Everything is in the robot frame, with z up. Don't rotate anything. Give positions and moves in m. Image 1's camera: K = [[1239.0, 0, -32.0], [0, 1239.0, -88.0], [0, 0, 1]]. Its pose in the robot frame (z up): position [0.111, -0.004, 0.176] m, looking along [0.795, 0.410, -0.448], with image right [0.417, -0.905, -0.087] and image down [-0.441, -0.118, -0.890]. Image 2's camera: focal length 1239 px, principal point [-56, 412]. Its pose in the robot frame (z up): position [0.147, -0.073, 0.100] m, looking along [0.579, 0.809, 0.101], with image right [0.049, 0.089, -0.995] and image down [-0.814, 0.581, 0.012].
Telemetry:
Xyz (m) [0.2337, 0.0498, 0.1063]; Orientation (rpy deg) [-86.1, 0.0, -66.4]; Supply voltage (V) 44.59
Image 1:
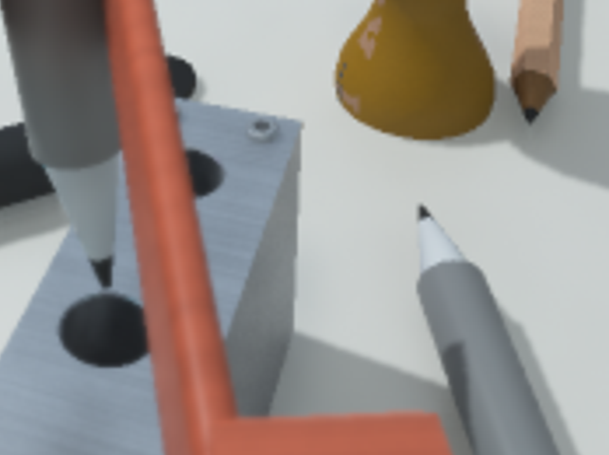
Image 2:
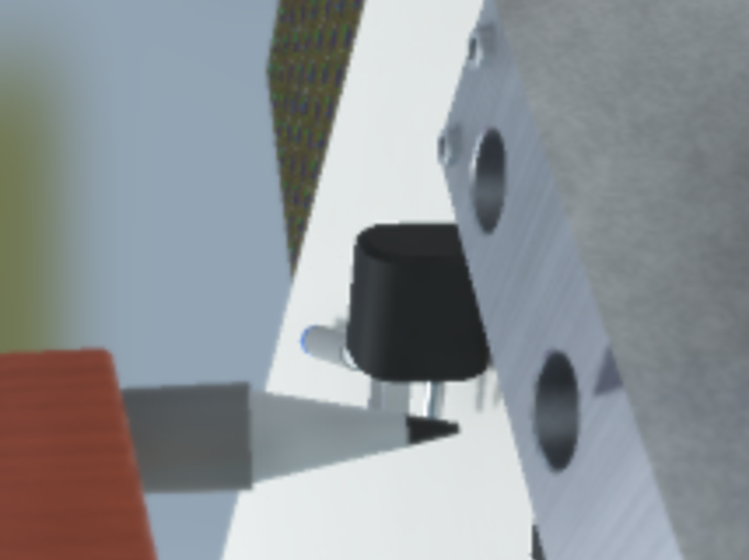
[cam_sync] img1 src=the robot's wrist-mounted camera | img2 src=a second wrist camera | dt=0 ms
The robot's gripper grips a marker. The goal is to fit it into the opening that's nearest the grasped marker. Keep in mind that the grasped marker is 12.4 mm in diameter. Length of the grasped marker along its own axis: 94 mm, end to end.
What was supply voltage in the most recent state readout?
44.59 V
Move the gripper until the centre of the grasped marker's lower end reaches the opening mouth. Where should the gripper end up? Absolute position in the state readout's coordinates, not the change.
[0.2367, 0.0510, 0.0955]
